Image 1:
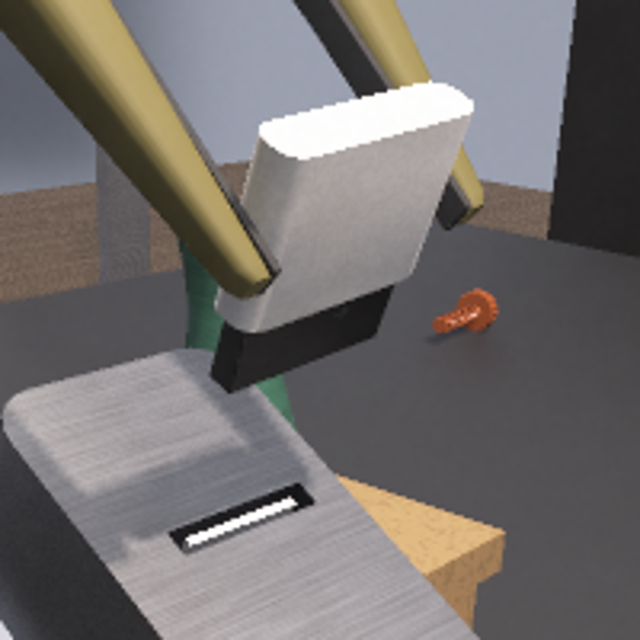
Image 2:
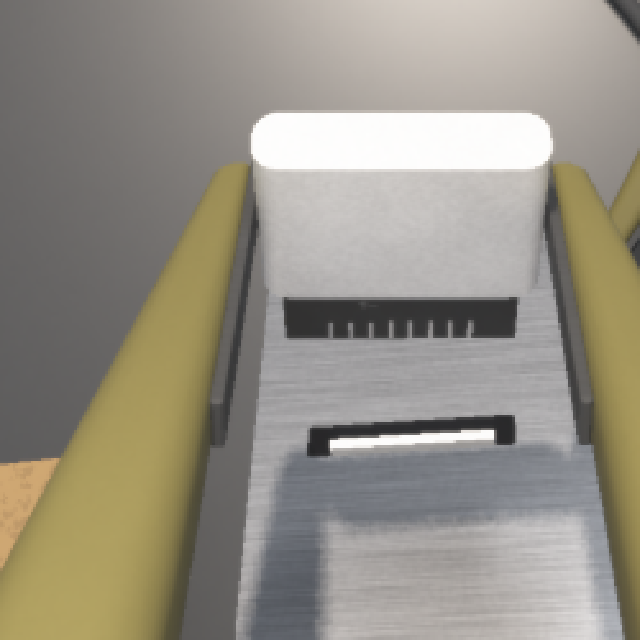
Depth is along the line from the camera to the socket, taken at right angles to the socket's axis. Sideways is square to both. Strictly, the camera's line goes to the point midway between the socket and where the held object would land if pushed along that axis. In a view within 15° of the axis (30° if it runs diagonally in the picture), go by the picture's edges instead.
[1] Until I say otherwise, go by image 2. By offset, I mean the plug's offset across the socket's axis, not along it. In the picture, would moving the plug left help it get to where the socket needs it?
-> Yes

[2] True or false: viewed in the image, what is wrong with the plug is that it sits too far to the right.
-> True

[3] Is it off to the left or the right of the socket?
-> right

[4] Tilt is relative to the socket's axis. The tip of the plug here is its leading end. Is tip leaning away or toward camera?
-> away

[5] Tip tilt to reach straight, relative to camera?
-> 8° toward the camera.

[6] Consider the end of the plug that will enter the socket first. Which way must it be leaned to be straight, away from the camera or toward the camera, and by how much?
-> Toward the camera, 8°

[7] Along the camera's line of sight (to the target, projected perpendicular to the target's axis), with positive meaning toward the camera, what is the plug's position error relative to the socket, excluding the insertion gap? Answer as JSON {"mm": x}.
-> {"mm": 5.4}

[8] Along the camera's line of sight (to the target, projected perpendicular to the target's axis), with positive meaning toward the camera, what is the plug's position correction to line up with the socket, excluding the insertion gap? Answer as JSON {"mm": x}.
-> {"mm": -5.4}

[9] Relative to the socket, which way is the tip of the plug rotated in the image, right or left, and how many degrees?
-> Left, 5 degrees

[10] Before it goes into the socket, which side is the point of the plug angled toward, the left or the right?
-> It's angled toward the left.
